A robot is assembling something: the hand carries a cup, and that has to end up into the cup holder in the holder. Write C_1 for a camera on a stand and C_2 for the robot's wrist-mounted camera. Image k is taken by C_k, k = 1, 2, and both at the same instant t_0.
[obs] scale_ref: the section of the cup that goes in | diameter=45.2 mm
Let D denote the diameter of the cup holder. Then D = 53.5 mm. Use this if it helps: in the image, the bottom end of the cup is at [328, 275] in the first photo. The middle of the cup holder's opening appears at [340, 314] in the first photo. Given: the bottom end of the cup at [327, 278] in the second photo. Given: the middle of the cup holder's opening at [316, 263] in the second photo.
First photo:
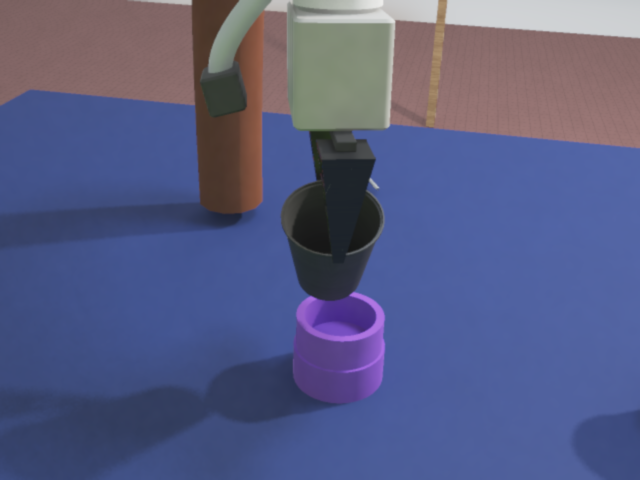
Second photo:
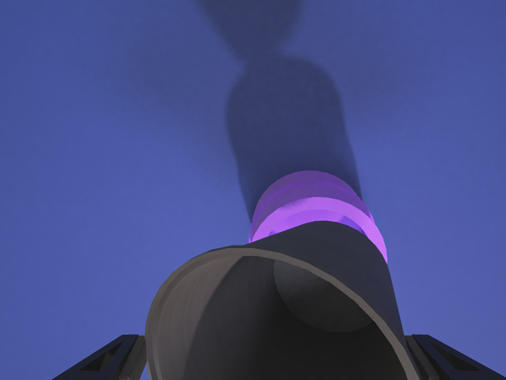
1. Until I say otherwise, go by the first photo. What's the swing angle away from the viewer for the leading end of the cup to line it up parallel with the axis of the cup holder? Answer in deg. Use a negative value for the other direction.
-20
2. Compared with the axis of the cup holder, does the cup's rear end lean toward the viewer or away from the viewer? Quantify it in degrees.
toward, 20°
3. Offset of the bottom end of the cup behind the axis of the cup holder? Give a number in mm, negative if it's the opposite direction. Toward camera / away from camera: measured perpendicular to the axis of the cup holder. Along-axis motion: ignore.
-0.4
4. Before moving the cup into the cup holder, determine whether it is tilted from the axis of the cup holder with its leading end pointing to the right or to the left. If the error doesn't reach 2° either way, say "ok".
ok
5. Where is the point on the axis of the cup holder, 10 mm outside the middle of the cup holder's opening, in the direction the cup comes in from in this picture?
[340, 303]
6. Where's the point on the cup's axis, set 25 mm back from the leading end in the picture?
[330, 253]
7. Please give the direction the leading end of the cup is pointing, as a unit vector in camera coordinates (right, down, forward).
[-0.03, 0.65, 0.75]
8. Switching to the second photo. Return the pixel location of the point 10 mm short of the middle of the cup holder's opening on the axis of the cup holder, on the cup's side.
[318, 273]
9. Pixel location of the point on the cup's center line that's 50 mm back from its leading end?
[282, 357]
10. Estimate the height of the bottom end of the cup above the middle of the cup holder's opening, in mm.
33.7 mm
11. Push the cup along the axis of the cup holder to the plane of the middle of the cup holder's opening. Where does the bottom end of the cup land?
[319, 244]
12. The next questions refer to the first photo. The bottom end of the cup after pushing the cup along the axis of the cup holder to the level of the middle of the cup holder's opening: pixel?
[327, 314]
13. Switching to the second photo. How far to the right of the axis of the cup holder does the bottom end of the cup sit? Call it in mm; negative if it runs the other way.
3.2
